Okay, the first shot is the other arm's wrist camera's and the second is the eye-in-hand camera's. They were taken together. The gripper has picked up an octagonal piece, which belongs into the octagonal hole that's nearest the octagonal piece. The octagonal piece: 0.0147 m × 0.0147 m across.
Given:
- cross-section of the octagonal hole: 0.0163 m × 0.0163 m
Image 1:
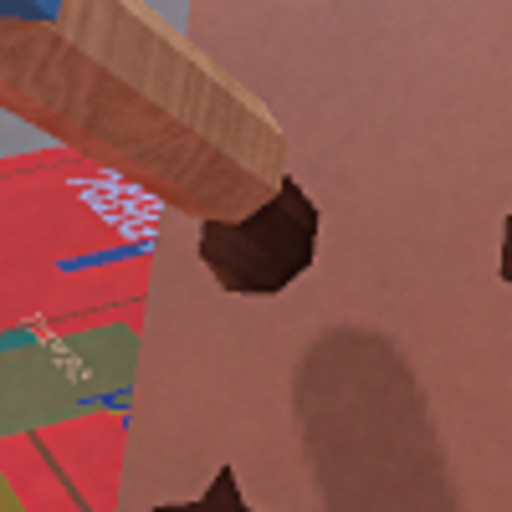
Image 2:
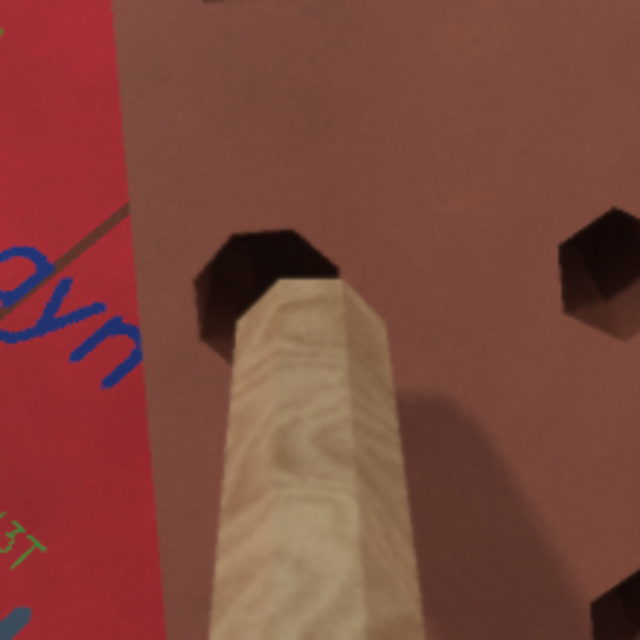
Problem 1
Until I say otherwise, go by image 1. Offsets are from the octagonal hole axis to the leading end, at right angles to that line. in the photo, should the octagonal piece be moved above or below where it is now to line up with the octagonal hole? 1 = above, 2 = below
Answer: 2

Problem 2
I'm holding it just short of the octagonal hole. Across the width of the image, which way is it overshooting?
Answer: To the right.

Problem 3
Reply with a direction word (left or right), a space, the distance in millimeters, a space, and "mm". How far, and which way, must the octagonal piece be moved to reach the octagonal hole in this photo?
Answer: left 5.3 mm

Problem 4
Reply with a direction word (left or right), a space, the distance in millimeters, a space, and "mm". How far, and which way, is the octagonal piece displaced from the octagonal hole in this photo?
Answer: right 5.3 mm

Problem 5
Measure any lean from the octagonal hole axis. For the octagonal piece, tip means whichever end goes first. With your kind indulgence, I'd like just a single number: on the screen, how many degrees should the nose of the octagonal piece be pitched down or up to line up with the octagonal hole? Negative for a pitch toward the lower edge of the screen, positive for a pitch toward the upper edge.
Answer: -2°

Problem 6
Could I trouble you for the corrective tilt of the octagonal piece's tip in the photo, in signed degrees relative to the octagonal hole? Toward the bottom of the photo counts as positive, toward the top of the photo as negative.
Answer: +2°
